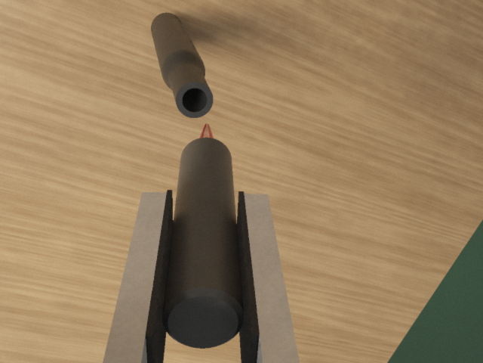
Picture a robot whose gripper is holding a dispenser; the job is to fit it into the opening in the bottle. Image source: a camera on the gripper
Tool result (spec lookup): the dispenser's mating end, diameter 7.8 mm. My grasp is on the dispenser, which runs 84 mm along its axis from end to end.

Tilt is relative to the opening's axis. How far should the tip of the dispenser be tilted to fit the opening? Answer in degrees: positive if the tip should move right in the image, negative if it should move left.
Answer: -9°
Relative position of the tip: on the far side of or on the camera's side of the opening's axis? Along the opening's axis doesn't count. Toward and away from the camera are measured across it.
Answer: far side
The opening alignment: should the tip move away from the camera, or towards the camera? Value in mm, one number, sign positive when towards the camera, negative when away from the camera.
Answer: 2.5
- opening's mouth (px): [194, 100]
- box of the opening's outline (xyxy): [182, 88, 207, 112]
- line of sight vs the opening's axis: 19°
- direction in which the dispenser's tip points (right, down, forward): [-0.05, -0.49, 0.87]
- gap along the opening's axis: 19.0 mm
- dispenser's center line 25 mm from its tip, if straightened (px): [220, 159]
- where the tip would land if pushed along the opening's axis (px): [199, 106]
